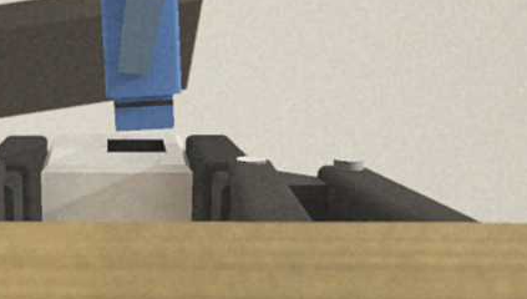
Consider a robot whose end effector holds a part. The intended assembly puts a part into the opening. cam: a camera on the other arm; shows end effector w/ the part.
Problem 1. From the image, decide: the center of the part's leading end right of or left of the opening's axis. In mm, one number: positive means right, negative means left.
1.6
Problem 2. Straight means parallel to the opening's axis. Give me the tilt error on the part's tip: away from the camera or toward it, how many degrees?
Toward the camera, 5°
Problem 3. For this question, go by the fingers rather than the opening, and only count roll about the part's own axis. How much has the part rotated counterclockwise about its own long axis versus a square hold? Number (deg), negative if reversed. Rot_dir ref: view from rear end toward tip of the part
0
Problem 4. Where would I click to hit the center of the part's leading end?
x=143, y=126
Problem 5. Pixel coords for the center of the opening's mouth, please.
x=136, y=145
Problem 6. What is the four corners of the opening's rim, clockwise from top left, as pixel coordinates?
x=107, y=138, x=163, y=138, x=166, y=152, x=106, y=152
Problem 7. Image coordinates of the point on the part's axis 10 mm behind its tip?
x=141, y=79
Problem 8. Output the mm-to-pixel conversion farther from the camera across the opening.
1.1
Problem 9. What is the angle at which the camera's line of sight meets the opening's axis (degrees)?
76
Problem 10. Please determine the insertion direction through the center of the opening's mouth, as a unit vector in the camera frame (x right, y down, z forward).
[0.01, 0.97, 0.24]
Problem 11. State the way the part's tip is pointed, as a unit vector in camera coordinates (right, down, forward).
[0.06, 0.99, 0.16]
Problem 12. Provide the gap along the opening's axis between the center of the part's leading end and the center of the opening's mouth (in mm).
4.1
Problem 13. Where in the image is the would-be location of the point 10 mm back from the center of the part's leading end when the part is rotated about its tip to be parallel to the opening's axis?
x=144, y=79
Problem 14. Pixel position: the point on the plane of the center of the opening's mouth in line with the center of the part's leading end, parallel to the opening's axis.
x=143, y=145
